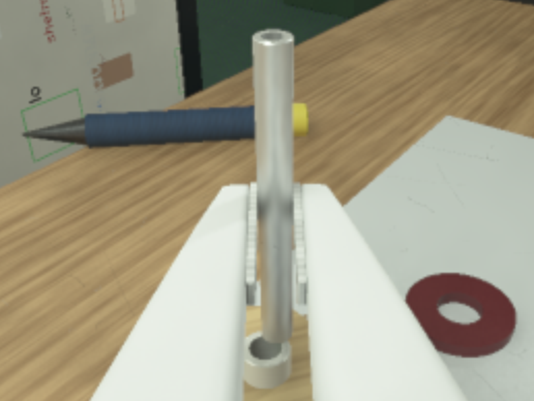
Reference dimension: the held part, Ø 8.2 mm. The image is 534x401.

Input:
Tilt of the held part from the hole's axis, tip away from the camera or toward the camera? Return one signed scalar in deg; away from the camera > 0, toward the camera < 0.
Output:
0
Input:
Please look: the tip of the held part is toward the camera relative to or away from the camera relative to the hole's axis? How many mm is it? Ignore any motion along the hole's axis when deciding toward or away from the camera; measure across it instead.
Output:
away, 2.8 mm
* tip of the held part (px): (277,332)
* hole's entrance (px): (265,347)
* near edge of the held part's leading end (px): (277,343)
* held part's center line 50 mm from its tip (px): (274,171)
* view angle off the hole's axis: 44°
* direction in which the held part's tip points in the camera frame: [0.00, 0.83, 0.56]
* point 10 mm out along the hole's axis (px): (264,320)
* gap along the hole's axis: 2.7 mm
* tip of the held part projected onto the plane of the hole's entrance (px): (277,339)
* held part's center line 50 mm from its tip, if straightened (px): (274,171)
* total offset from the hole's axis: 4.2 mm
